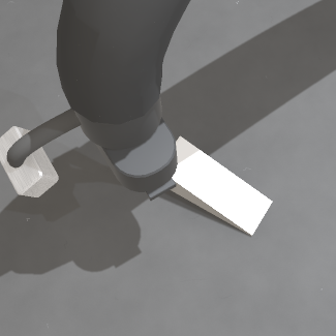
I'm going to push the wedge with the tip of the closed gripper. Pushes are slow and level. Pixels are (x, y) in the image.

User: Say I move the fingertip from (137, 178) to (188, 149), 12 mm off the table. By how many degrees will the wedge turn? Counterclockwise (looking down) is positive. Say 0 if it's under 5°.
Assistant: -16
